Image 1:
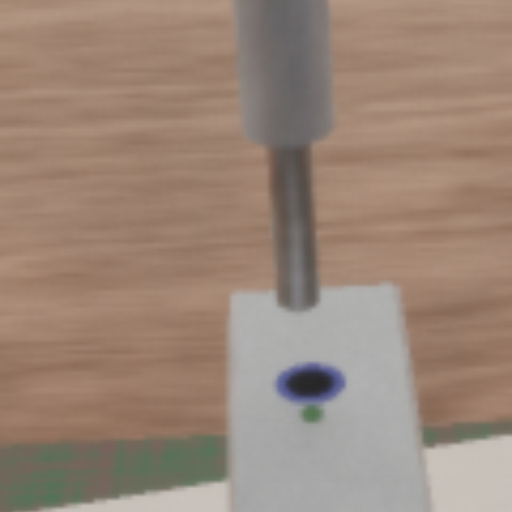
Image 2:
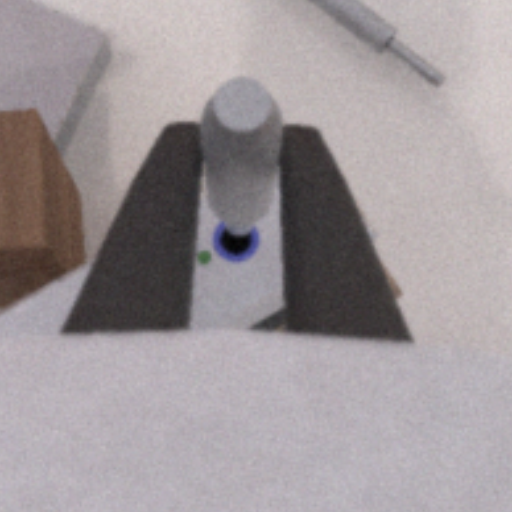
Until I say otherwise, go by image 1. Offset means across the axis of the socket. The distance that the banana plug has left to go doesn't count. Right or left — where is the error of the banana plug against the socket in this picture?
Left
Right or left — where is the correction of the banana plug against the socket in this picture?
Right
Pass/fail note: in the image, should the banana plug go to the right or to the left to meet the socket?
To the right
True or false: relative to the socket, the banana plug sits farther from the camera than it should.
True
